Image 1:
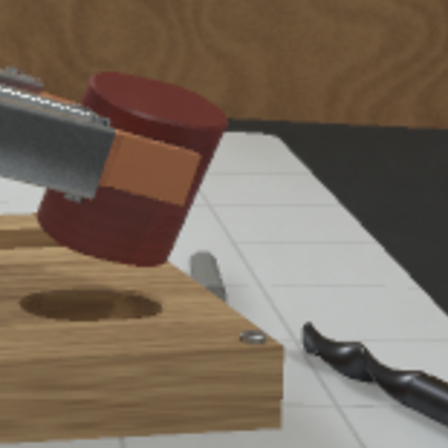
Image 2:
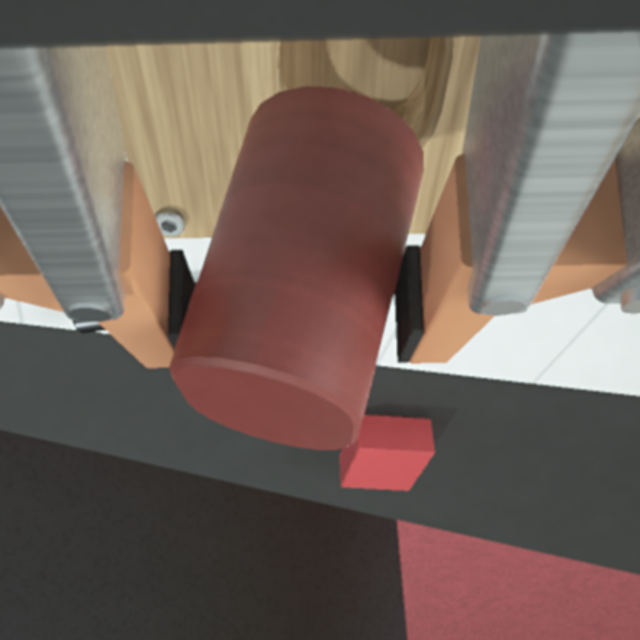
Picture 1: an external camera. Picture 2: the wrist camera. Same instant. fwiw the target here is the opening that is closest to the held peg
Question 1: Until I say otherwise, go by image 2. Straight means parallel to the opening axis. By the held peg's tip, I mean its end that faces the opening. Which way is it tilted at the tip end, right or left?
right
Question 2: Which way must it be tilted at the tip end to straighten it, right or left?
left
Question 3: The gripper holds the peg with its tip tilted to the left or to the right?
The tip is tilted to the right.
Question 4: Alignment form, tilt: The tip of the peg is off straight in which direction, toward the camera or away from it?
The tip is off straight by 13° toward the camera.
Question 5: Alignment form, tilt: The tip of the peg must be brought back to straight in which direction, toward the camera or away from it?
The tip must be brought back 13° away from the camera.
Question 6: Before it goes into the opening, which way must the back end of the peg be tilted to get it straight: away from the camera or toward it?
The back end must be tilted 13° toward the camera.
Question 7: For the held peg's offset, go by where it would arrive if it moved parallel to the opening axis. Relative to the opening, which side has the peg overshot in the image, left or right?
Left
